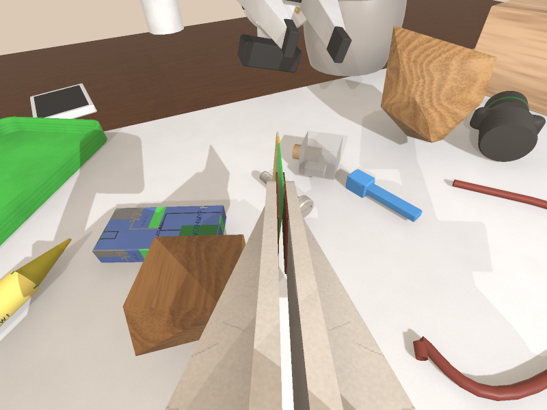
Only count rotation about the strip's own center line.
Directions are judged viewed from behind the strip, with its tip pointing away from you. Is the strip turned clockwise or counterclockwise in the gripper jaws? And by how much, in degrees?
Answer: 4.0 degrees clockwise
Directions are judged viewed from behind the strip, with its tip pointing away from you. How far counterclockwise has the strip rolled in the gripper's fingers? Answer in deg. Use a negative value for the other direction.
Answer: -4.0
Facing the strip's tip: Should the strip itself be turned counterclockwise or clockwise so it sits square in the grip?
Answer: Clockwise
